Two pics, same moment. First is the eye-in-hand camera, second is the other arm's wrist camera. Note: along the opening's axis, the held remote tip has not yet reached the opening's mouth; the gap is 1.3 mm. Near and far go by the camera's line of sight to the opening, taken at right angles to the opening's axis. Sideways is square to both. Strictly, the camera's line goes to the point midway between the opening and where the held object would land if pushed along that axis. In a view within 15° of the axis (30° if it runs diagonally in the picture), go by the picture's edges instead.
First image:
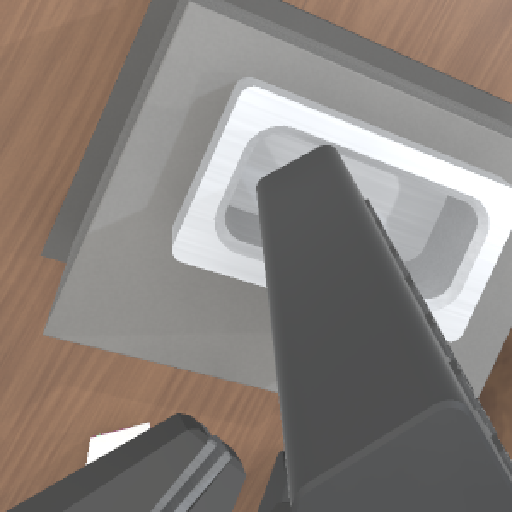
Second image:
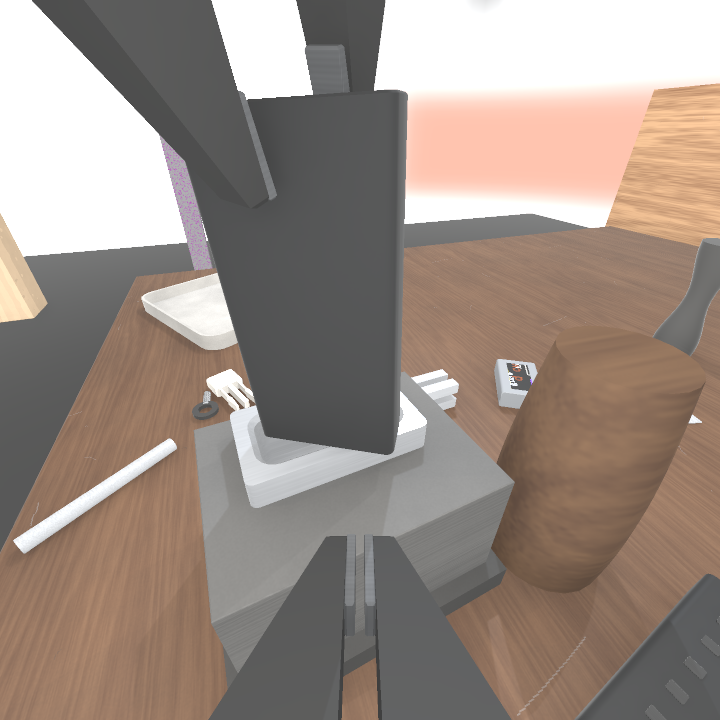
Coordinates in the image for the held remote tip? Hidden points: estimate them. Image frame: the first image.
(345, 254)
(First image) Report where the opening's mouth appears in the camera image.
(360, 224)
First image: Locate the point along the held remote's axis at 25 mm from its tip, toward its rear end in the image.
(365, 307)
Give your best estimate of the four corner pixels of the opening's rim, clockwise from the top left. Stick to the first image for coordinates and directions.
(264, 127), (489, 212), (444, 308), (216, 236)
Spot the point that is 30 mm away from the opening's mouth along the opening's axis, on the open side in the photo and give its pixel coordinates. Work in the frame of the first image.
(397, 282)
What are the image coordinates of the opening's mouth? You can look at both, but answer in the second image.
(327, 418)
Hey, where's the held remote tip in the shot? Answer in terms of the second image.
(332, 427)
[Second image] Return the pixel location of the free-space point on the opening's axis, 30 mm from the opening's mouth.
(322, 349)
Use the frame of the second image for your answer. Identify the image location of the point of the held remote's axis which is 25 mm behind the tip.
(325, 371)
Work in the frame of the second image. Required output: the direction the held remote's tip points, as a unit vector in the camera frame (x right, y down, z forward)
[0.05, 0.82, 0.57]
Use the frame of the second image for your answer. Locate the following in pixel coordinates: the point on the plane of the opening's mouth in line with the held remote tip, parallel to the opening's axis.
(332, 430)
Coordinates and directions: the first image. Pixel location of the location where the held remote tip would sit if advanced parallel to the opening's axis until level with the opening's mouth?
(344, 252)
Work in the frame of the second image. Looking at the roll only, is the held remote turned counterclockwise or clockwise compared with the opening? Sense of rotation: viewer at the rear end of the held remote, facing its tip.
Clockwise
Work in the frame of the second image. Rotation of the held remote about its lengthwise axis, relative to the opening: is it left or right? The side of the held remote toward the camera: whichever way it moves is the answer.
Left
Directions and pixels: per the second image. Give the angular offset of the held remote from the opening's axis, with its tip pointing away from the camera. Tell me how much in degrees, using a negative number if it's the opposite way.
1.9
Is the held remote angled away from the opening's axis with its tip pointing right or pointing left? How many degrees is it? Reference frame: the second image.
2.8° right
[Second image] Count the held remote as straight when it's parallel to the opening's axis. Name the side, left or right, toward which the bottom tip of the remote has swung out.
right
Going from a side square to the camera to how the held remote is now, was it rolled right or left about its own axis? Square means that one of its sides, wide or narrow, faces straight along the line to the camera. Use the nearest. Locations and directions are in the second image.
Left
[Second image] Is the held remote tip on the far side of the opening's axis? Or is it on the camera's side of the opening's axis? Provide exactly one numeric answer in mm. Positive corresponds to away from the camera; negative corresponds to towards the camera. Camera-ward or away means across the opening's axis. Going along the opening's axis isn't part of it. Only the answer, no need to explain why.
-6.6
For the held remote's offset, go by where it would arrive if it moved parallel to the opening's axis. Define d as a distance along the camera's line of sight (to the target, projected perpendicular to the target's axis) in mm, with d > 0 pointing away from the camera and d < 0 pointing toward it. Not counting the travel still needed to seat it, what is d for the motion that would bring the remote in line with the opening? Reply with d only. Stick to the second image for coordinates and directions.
6.6
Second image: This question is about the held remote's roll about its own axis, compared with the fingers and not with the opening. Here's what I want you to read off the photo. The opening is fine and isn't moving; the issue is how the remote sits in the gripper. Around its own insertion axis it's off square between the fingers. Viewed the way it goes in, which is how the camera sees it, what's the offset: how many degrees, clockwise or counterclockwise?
26.0 degrees counterclockwise
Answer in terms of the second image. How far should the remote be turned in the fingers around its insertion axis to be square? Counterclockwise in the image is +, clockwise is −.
-26.0°
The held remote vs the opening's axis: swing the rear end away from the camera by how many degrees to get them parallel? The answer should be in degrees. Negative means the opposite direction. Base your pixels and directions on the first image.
2.0
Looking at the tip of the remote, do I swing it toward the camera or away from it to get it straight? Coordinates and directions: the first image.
Toward
